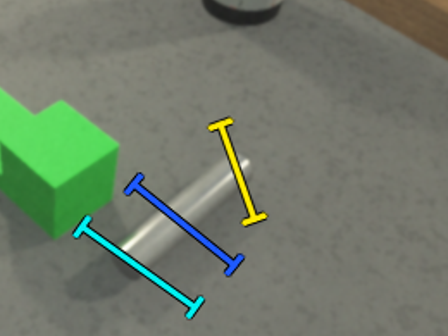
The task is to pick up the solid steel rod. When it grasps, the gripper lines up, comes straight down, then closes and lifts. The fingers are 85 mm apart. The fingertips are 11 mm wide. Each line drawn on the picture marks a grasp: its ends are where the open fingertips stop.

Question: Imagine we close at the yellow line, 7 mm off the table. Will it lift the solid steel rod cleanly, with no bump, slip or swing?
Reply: No.
